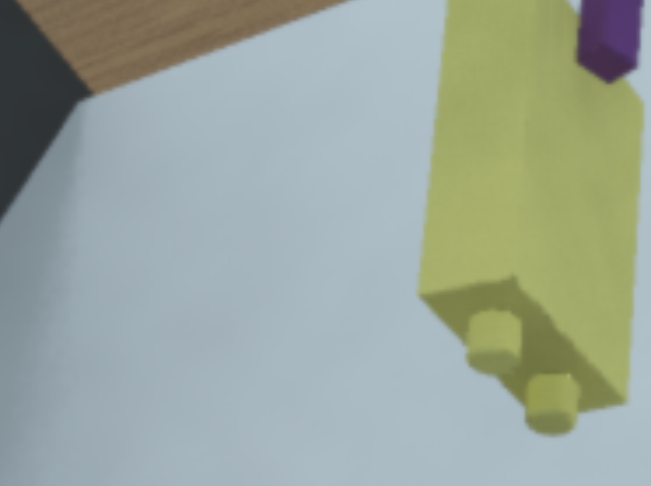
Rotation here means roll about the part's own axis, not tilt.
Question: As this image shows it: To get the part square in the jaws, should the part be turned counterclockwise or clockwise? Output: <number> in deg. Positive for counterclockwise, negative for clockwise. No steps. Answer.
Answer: 20
